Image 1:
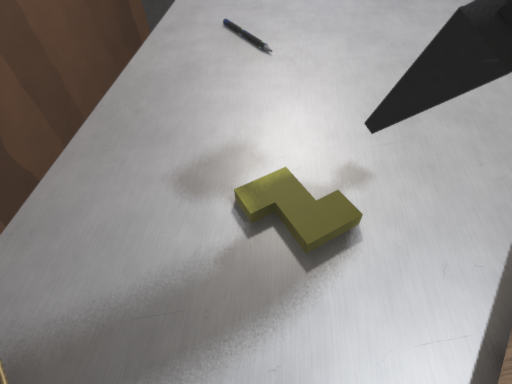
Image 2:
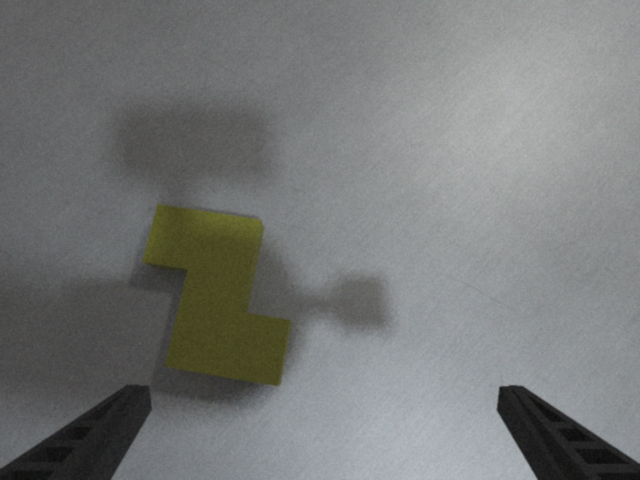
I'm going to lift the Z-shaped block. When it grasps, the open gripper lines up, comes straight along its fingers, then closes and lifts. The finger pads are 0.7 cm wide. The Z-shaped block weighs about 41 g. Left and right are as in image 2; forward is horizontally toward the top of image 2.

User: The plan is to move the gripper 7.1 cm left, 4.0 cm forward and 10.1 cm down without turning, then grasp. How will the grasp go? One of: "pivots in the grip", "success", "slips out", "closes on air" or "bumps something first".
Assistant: success

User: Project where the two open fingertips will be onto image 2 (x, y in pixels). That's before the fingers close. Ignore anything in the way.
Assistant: [91, 289] and [261, 289]

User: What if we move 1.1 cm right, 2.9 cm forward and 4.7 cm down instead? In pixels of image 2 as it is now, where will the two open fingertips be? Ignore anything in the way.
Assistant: [238, 299] and [469, 299]

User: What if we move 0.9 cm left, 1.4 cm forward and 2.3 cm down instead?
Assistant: [155, 338] and [433, 338]

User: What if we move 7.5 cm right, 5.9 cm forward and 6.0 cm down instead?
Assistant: [408, 228] and [614, 227]

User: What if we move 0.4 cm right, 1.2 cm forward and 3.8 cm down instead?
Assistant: [211, 346] and [461, 346]

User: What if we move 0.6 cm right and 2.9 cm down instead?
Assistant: [208, 388] and [481, 388]

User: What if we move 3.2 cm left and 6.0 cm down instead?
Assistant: [126, 382] and [348, 382]

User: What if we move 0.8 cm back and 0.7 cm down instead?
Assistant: [158, 429] and [490, 430]

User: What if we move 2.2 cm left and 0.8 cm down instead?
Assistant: [78, 393] and [399, 394]
